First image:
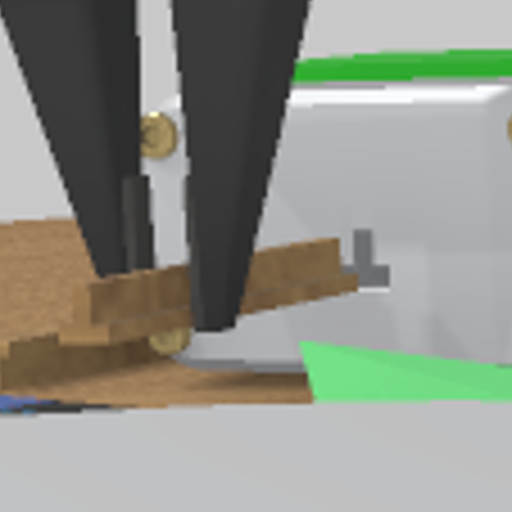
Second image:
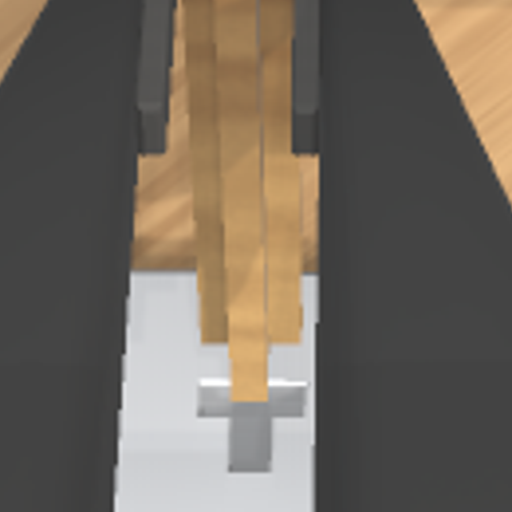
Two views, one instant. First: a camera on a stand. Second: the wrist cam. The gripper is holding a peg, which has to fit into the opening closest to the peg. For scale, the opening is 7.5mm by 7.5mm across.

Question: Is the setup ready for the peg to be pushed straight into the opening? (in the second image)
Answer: Yes. It's lined up and straight, so guide it straight in.
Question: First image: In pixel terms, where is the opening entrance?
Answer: (362, 258)
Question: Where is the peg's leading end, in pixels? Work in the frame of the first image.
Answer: (333, 264)
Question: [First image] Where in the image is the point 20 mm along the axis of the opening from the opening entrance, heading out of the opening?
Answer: (285, 273)
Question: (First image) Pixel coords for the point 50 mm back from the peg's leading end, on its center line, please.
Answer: (126, 305)
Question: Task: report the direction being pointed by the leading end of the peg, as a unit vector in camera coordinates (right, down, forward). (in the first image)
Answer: [0.43, -0.22, 0.88]
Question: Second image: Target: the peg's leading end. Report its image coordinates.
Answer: (250, 360)
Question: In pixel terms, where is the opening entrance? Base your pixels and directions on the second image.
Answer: (251, 426)
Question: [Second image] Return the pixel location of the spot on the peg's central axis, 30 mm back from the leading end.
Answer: (240, 61)
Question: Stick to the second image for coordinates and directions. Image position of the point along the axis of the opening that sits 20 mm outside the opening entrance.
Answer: (248, 244)
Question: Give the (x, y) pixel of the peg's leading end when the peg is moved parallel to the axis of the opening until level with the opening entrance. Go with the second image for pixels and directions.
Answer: (252, 426)
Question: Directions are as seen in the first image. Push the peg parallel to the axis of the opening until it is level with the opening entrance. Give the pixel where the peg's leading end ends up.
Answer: (362, 258)
